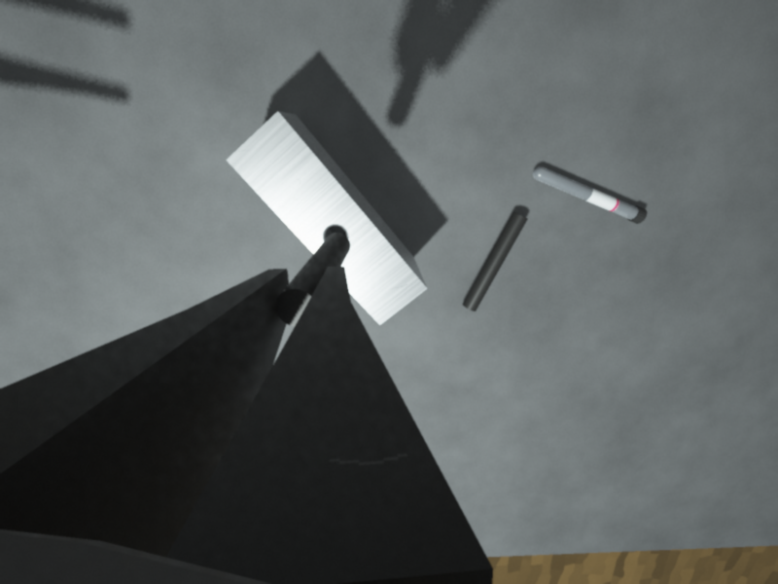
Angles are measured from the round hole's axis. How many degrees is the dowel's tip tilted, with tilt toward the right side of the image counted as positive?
6°

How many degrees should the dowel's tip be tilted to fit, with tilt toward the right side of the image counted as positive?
-6°

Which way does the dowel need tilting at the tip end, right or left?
Left

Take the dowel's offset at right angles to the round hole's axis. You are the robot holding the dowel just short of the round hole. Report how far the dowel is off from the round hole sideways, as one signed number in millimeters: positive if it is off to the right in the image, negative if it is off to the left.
+3.2 mm

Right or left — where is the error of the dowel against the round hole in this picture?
Right

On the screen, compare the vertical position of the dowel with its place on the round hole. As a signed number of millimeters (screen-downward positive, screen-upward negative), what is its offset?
-6.5 mm

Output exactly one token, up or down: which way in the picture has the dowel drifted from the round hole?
up

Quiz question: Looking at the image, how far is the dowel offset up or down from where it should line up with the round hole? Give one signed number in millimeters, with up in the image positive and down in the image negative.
+6.5 mm
